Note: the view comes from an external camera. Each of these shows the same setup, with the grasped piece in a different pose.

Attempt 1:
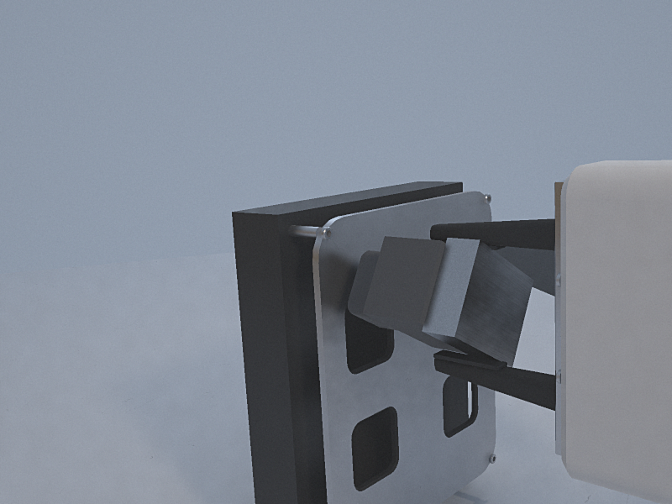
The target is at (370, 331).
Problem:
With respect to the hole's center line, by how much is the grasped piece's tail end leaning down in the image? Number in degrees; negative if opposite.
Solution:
0

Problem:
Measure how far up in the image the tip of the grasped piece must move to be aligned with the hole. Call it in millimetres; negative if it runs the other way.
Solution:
-19.0

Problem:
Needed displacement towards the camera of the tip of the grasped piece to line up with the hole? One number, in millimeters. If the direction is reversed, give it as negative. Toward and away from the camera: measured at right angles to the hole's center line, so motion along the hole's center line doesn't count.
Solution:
-14.4
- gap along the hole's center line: 8.9 mm

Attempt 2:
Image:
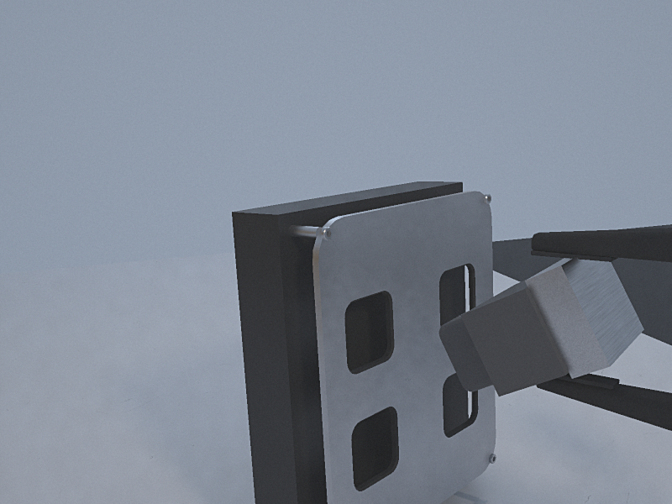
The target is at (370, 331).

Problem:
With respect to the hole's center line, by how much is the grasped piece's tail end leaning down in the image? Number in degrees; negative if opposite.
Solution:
-27

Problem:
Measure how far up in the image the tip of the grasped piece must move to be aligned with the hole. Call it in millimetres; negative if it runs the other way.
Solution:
+0.8

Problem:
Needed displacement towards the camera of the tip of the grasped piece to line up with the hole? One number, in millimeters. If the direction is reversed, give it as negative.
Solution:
-3.4
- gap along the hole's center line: 53.4 mm

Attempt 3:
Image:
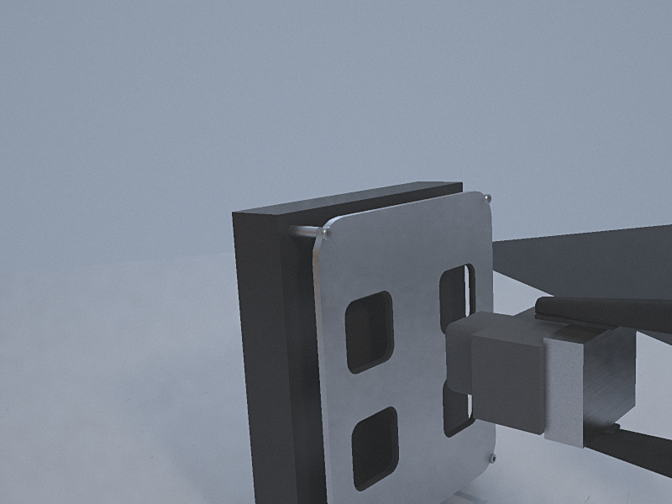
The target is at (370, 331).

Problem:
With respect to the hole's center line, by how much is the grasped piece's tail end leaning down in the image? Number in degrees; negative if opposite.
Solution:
0

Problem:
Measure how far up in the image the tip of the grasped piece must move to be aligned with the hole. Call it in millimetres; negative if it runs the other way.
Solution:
0.0

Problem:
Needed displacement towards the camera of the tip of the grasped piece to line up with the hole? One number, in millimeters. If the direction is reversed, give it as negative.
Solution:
0.0
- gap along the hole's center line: 50.5 mm

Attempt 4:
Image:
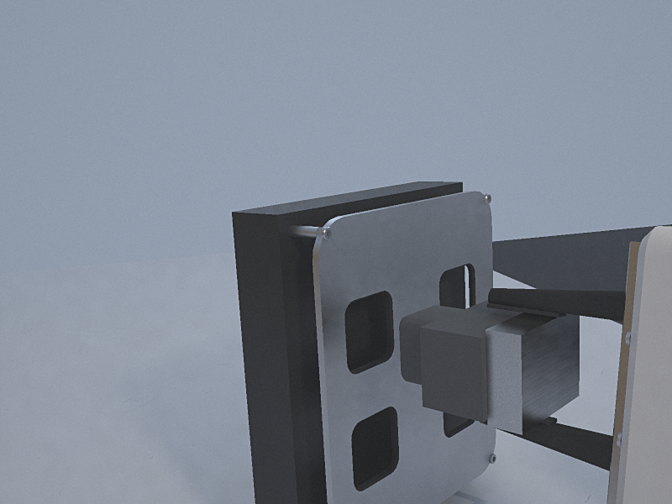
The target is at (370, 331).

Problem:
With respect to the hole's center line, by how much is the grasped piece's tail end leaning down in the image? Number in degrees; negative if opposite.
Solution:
0

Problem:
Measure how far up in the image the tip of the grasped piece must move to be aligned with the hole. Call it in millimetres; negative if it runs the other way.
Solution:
+0.5

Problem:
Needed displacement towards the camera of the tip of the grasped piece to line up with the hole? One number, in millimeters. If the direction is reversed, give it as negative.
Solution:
-1.7
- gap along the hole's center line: 28.8 mm

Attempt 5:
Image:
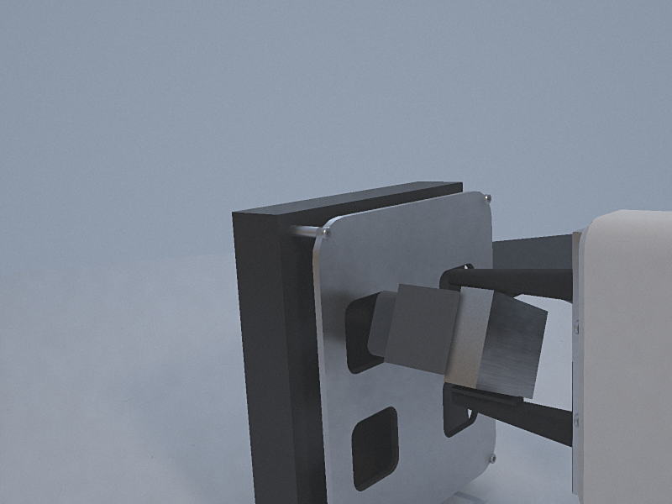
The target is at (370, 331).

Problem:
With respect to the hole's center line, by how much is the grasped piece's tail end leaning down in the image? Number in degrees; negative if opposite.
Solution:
0

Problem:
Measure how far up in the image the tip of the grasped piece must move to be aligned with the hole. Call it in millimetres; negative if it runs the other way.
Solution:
-4.4

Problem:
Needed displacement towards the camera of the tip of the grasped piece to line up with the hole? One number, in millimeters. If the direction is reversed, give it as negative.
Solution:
-1.1
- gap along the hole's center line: 11.5 mm

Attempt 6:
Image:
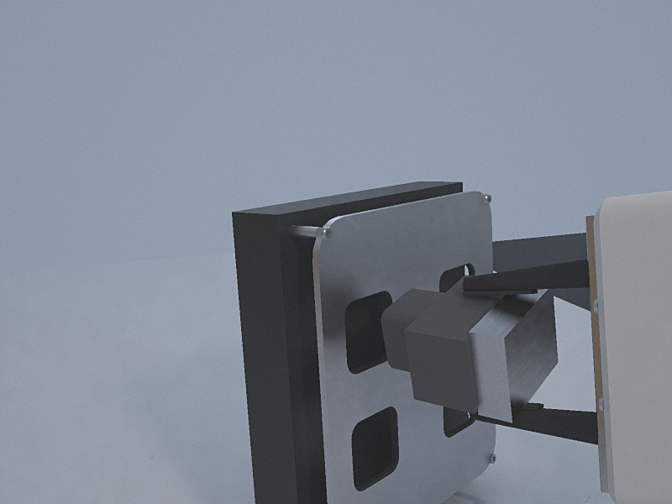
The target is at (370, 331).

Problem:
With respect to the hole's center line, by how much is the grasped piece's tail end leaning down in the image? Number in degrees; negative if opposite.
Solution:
0

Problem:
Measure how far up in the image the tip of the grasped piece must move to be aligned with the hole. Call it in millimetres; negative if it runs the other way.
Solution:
-4.4
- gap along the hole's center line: 17.1 mm

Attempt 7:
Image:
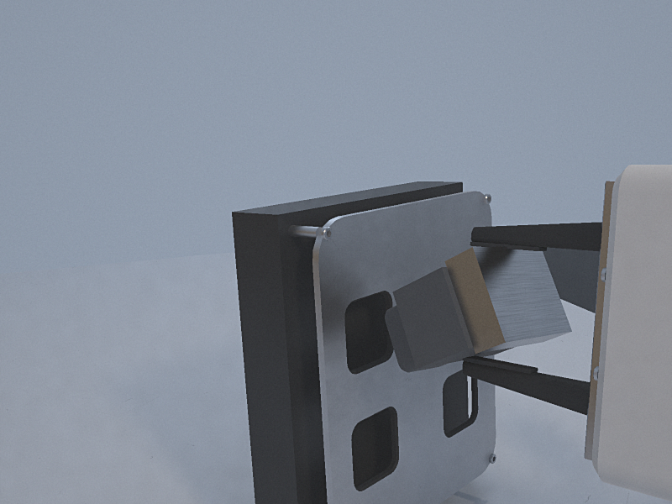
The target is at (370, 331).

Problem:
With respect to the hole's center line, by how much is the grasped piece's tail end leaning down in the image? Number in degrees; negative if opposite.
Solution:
-25

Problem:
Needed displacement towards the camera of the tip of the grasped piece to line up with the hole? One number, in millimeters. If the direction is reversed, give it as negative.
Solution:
+2.4
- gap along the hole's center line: 22.1 mm
